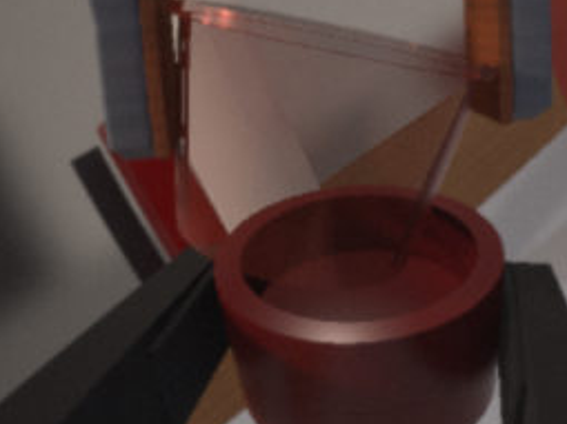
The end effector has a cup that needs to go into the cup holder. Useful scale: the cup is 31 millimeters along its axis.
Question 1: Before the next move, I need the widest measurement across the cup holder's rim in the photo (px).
238 px
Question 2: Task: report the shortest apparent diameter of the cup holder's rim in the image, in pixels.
127 px
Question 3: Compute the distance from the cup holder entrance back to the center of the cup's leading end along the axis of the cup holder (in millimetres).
5.9 mm
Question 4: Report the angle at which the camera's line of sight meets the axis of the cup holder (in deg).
58.3°
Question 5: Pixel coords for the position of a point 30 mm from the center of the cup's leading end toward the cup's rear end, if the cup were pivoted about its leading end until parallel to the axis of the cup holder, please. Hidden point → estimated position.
(272, 37)
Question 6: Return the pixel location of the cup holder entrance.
(358, 248)
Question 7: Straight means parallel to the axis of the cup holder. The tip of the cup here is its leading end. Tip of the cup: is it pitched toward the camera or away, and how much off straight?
Toward, 9.2°
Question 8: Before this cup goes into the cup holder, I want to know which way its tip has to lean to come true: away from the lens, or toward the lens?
Away from the lens
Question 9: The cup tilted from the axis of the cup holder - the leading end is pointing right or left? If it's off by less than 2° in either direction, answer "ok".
left
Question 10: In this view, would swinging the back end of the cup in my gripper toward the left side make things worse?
No
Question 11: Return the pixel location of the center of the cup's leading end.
(293, 235)
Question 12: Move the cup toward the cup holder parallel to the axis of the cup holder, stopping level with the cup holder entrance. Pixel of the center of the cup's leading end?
(297, 268)
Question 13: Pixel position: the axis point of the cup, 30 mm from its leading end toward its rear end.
(332, 37)
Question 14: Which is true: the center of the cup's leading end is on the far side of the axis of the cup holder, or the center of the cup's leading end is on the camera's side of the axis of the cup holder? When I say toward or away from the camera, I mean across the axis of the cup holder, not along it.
camera's side
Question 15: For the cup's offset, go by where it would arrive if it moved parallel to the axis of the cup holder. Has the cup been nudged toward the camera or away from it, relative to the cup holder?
Toward it
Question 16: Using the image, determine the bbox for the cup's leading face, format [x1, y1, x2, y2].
[177, 195, 405, 288]
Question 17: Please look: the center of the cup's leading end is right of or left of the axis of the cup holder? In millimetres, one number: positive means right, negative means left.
-9.9
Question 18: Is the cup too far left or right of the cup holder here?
left
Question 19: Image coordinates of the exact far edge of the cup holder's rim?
(348, 195)
